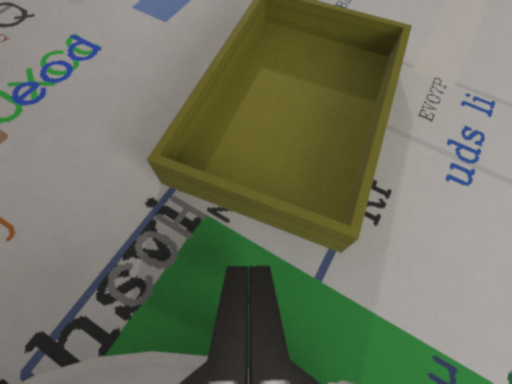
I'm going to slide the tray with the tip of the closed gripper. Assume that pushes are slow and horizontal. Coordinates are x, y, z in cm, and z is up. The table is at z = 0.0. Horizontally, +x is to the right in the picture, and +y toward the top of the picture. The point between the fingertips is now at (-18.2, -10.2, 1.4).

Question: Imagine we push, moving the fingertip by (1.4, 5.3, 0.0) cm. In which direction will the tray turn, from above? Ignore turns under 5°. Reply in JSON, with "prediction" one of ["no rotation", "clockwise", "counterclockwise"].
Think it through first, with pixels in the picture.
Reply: The push goes from (248, 283) to (279, 165).
In the picture, it goes mostly up.
The center of mass is at (294, 104). Projected to the push's height, it's at (296, 95).
The push's line passes through the center of mass.
Pushing up, through the center of mass, slides it with almost no turn.
Answer: {"prediction": "no rotation"}

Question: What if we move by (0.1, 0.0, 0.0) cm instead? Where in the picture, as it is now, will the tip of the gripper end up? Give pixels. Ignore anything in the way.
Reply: (251, 283)
